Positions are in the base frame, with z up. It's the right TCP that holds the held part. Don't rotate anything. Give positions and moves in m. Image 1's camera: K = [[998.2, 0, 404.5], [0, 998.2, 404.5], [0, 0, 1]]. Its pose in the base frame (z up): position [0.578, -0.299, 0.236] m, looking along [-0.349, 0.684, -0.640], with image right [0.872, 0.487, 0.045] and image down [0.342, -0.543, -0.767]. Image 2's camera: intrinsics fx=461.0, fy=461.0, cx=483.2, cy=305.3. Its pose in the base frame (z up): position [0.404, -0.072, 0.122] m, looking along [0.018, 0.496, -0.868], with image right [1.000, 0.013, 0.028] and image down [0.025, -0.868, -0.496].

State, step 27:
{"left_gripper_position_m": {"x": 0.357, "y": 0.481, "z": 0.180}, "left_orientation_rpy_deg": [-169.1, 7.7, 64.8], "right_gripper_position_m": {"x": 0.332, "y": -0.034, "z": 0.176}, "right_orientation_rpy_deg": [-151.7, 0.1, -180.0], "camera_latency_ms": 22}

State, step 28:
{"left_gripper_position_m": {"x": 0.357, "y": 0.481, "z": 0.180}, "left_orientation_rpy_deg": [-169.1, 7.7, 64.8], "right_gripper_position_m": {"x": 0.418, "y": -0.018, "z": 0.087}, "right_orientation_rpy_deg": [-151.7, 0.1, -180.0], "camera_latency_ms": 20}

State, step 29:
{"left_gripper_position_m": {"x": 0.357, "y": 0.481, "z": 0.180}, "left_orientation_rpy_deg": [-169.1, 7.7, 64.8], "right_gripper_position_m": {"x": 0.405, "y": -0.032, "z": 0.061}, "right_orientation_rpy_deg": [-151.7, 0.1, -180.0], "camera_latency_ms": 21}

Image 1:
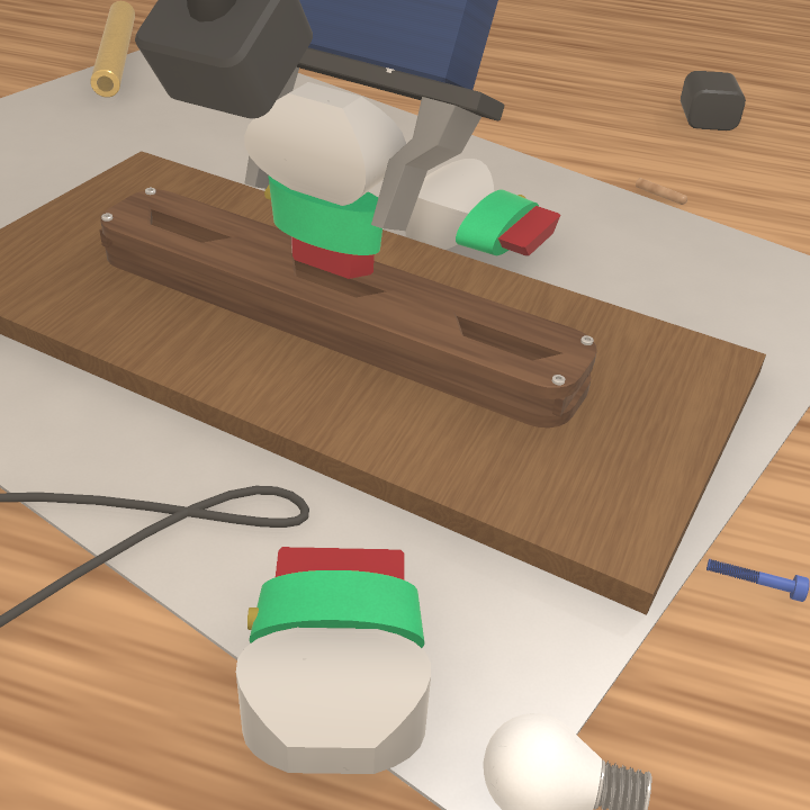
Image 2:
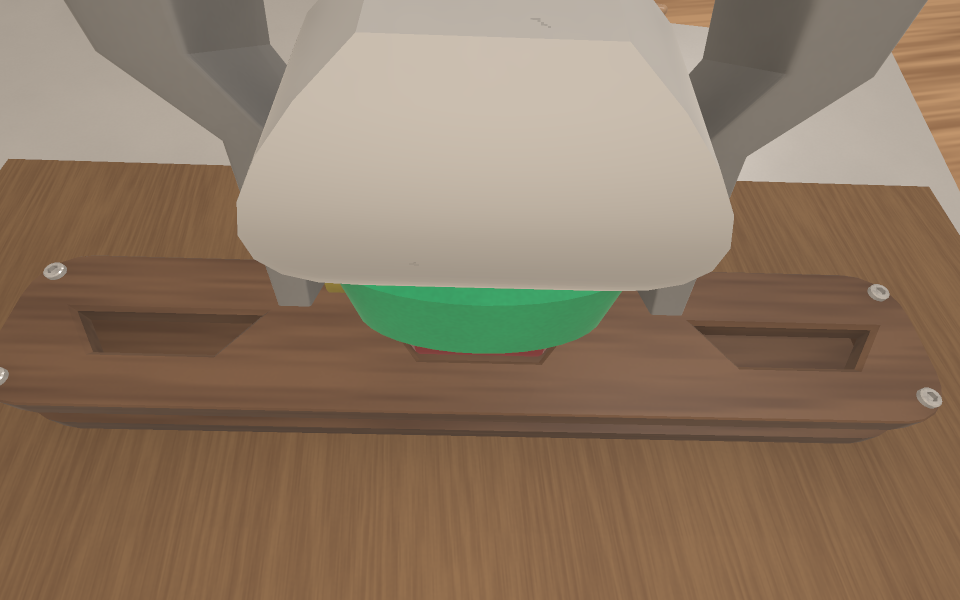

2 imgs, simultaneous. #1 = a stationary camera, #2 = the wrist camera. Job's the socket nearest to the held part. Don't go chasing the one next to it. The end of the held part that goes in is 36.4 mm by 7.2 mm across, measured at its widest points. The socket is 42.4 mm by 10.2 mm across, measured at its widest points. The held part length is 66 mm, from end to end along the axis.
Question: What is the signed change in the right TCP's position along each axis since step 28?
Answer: {"x": -0.013, "y": -0.014, "z": -0.026}

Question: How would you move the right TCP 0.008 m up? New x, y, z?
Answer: {"x": 0.405, "y": -0.032, "z": 0.069}

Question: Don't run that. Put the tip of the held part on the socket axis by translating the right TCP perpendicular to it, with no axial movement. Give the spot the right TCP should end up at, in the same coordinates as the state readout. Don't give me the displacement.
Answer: {"x": 0.405, "y": -0.028, "z": 0.061}
